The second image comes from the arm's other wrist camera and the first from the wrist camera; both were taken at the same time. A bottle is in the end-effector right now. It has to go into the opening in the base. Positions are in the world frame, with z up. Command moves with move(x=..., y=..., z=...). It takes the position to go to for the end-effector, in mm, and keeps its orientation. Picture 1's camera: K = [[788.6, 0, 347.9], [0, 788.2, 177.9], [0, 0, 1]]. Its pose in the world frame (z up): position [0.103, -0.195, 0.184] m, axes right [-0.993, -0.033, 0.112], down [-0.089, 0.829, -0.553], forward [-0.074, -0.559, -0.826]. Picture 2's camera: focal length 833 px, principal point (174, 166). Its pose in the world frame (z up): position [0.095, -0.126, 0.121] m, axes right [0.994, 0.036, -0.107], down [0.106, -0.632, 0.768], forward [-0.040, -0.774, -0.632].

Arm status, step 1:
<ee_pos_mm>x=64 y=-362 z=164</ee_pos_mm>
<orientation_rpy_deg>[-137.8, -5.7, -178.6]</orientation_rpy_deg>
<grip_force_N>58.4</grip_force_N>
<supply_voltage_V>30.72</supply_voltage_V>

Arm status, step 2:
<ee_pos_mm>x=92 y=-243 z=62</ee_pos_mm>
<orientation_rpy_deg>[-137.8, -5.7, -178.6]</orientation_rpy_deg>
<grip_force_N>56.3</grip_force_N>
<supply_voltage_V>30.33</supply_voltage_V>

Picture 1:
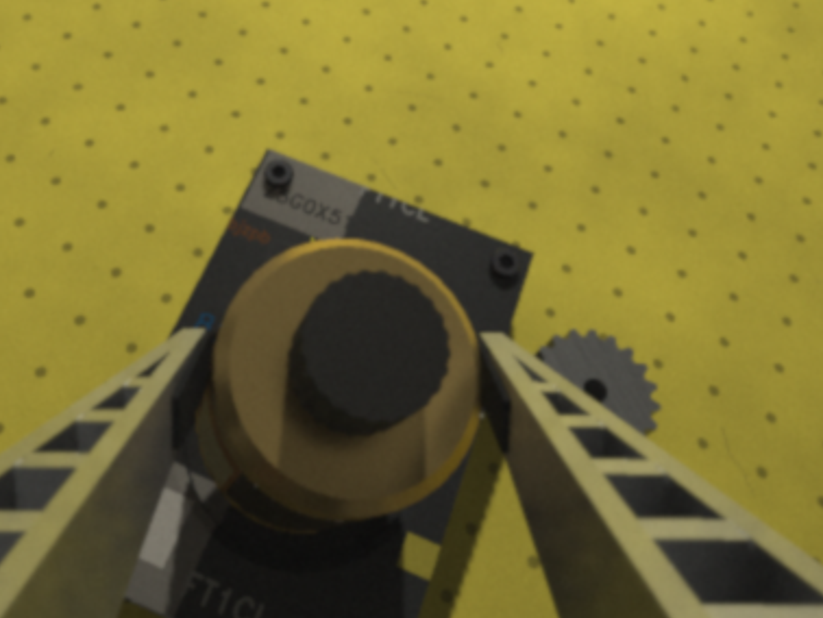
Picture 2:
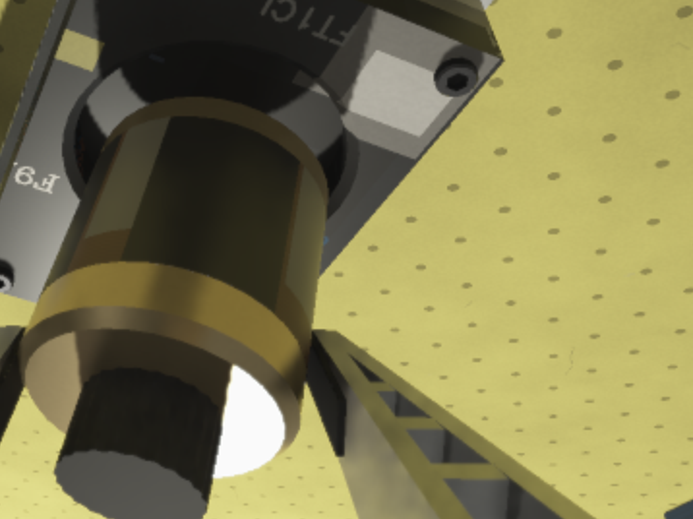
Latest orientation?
[-137.8, -5.7, -178.6]
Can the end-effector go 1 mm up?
move(x=92, y=-243, z=63)
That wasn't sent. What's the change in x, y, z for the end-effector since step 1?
x=28 y=119 z=-102
